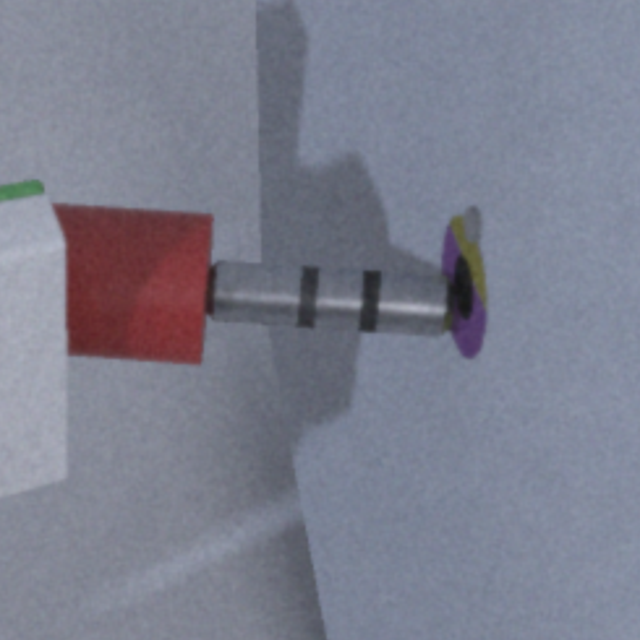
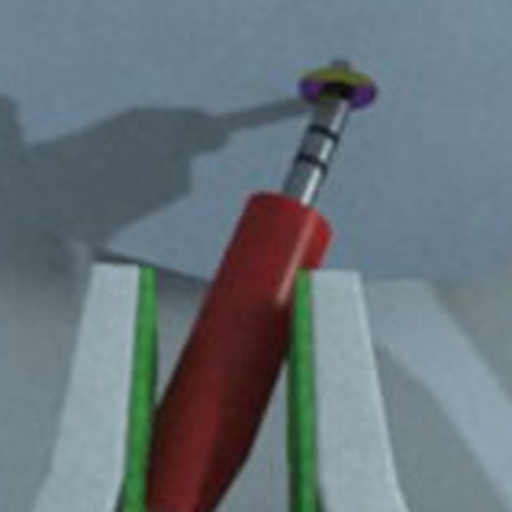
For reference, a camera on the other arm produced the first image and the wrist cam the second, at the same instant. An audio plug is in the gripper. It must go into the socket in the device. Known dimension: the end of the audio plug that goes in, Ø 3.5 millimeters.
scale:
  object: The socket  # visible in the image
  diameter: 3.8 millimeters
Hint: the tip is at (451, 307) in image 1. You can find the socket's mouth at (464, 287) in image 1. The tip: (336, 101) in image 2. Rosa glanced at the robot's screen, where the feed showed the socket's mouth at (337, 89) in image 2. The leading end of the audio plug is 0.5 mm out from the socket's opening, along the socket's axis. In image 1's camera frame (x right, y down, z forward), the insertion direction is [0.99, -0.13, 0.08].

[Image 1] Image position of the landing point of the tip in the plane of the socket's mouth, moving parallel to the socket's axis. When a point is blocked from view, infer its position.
(460, 306)

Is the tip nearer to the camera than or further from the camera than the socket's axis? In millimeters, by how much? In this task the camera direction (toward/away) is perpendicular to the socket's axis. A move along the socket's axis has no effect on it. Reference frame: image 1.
1.1 mm further

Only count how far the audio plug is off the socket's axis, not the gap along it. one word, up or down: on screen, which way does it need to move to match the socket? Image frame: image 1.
up

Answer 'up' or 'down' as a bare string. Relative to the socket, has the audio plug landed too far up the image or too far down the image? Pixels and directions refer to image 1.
down

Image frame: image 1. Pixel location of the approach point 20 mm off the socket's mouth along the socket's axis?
(115, 327)

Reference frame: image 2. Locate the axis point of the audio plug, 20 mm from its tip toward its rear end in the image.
(266, 275)

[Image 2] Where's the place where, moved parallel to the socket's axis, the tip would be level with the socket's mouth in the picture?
(336, 97)

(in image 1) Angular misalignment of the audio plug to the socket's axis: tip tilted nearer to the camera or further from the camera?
Nearer

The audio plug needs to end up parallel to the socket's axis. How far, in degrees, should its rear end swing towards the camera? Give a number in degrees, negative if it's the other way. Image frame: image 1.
+12

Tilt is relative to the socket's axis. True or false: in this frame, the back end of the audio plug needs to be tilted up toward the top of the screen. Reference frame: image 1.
False

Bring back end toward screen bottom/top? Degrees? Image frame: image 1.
Toward screen bottom, 11°

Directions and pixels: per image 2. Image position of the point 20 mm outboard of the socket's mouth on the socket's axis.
(326, 277)
